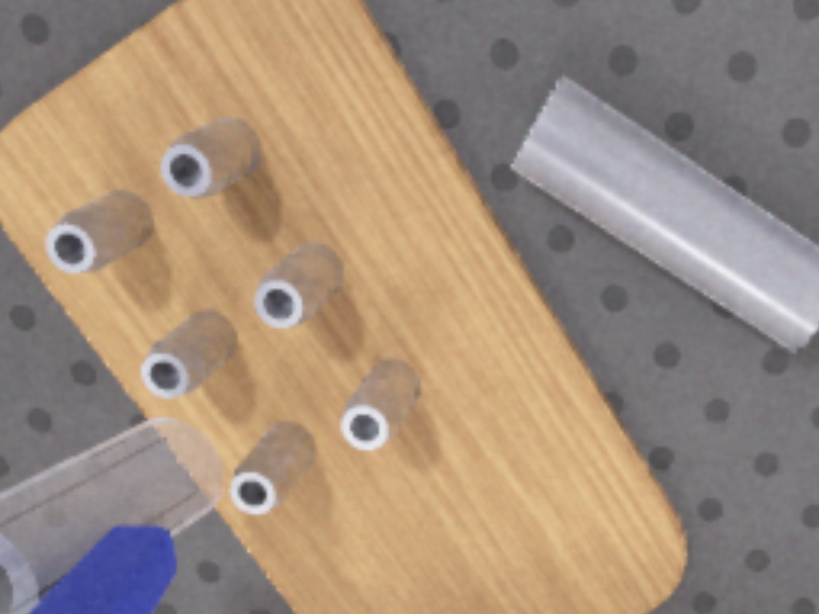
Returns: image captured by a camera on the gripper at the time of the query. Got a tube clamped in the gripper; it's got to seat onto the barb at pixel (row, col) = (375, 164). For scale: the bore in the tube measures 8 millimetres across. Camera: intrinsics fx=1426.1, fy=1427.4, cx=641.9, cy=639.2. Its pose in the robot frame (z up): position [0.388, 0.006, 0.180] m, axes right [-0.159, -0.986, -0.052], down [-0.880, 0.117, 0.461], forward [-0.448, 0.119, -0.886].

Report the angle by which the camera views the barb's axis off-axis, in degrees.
27°
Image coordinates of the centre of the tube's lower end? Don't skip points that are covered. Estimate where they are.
[173, 469]
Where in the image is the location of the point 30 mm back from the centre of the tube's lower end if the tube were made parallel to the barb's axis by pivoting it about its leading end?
[73, 573]
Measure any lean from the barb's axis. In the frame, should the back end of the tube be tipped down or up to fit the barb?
down
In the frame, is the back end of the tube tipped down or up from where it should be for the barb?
up
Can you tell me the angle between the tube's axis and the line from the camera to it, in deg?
29°
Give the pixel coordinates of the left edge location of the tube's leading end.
[122, 467]
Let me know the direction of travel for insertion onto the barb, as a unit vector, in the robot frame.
[0.00, 0.00, -1.00]
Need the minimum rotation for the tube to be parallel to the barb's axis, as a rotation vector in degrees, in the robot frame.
[3, -7, 0]
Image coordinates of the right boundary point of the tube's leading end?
[224, 471]
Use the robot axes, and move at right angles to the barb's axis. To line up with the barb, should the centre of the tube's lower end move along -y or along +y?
+y
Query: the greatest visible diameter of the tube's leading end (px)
111 px
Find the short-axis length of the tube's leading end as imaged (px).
94 px
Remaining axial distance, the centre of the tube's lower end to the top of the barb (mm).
12 mm
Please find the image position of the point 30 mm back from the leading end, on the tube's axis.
[47, 543]
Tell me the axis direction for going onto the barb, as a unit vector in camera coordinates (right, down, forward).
[0.05, -0.46, 0.89]
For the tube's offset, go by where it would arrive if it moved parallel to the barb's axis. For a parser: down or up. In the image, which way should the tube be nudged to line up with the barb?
up
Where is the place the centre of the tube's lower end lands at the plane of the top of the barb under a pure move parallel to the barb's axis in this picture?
[203, 437]
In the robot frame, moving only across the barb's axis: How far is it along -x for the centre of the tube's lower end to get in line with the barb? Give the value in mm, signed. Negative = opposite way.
-9
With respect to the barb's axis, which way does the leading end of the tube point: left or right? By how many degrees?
right, 4°
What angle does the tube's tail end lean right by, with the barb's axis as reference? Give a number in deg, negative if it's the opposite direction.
-4
